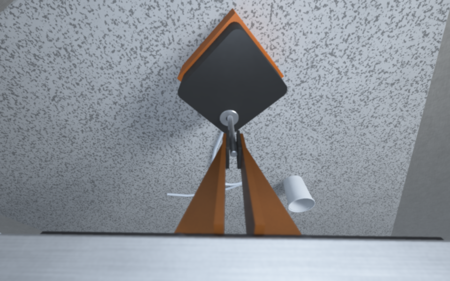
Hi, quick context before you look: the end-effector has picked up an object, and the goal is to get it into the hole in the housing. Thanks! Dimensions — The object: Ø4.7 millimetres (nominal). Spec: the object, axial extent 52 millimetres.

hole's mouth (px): [229, 118]
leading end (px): [229, 117]
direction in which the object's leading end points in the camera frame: [-0.03, -0.55, 0.83]
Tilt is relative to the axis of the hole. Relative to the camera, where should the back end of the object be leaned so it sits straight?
Away from the camera
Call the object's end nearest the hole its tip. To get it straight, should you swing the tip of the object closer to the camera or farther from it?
closer
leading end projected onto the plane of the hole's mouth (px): [229, 116]
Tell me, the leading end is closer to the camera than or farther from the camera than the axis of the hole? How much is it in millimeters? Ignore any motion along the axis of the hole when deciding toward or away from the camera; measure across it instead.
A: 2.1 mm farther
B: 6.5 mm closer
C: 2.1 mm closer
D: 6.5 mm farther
C
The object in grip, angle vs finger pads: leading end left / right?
left
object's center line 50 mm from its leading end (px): [233, 152]
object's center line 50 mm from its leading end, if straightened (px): [233, 159]
